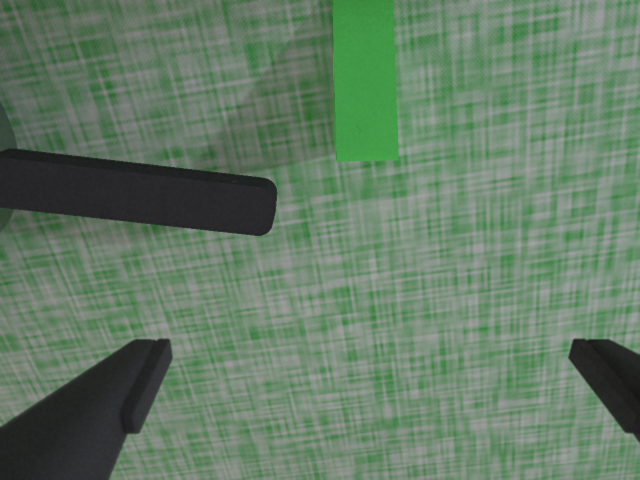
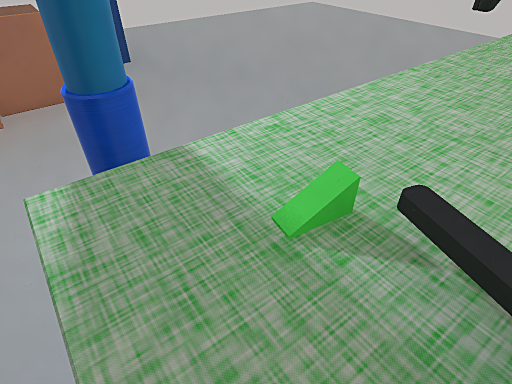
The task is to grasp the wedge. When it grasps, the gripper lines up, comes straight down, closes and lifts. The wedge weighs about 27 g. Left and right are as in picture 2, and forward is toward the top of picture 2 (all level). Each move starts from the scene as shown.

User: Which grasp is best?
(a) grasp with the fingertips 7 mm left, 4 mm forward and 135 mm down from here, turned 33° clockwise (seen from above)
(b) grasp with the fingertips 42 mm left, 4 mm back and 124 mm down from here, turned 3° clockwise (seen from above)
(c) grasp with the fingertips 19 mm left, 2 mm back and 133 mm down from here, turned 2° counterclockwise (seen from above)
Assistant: (c)

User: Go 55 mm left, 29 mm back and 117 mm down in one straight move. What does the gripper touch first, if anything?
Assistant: Nothing

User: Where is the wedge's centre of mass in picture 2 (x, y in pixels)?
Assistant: [322, 200]

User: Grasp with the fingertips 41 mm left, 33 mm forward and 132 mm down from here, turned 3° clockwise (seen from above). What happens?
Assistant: A finger hits the wedge on the way in.

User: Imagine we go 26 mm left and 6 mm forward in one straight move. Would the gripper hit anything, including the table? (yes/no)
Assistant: no

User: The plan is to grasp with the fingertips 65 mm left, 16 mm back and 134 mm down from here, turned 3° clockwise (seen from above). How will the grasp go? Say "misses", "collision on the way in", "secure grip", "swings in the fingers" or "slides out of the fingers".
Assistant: misses

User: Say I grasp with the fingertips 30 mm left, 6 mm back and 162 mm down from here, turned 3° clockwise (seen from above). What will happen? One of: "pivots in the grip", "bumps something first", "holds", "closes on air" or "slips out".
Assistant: bumps something first

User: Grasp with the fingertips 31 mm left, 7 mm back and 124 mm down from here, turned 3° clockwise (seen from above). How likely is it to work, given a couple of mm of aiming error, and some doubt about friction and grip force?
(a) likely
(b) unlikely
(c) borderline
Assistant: b

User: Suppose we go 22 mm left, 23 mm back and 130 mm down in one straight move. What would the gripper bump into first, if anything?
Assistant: Nothing

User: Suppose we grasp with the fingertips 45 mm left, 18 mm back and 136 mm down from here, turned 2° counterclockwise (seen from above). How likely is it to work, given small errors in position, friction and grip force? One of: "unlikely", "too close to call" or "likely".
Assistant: too close to call
